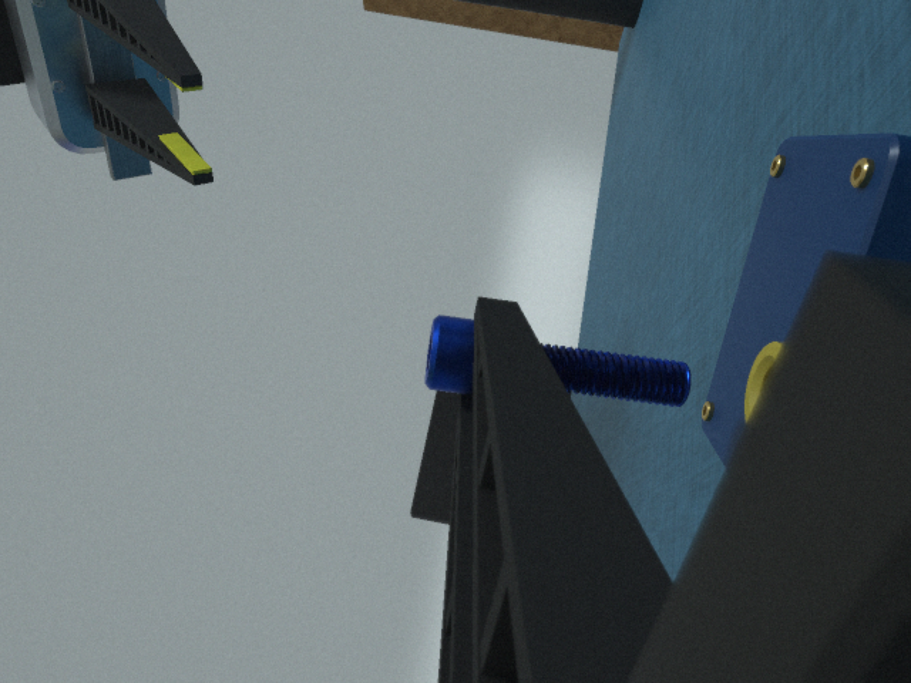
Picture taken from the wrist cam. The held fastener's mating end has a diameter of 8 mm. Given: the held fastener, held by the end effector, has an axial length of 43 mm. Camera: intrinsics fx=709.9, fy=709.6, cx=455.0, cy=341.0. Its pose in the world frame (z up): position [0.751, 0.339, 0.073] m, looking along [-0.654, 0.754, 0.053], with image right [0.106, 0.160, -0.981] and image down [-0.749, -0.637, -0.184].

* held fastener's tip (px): (681, 384)
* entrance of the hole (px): (763, 389)
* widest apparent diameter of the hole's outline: 54 px
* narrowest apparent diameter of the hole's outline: 21 px
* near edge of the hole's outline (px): (773, 391)
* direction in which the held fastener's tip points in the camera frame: [0.99, 0.13, 0.09]
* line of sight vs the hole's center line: 69°
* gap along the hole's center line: 11.1 mm
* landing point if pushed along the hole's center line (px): (747, 397)
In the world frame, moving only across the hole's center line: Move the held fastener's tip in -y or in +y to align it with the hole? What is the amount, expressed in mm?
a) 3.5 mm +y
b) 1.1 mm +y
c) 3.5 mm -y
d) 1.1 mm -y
c
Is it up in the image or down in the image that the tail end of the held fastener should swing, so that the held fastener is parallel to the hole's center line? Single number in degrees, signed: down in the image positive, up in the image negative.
-3
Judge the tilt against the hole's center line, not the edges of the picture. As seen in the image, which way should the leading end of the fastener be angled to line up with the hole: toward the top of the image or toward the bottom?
bottom
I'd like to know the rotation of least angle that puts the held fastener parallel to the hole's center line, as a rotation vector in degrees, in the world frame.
[-8, -3, 0]
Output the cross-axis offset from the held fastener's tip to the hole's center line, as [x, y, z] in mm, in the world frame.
[5.2, -3.5, 0.0]
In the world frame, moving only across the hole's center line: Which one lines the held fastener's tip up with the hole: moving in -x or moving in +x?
+x
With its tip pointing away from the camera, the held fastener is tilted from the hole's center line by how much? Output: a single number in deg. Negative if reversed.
+8
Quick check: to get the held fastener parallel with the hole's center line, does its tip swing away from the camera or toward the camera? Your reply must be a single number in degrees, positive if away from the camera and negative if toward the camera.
-8
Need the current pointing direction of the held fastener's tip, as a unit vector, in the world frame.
[-0.05, 0.14, -0.99]
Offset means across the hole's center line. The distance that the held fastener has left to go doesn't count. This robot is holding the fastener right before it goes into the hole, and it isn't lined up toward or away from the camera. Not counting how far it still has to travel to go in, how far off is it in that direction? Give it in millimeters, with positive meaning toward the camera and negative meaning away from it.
-6.1 mm
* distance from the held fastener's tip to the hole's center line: 6.3 mm
